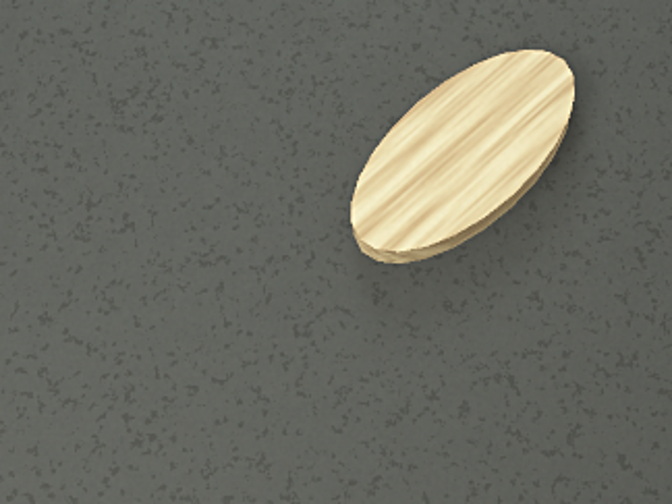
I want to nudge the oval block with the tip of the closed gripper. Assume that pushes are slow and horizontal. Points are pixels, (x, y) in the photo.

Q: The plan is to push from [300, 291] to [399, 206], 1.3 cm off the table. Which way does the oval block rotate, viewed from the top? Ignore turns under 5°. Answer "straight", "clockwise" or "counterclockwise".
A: straight
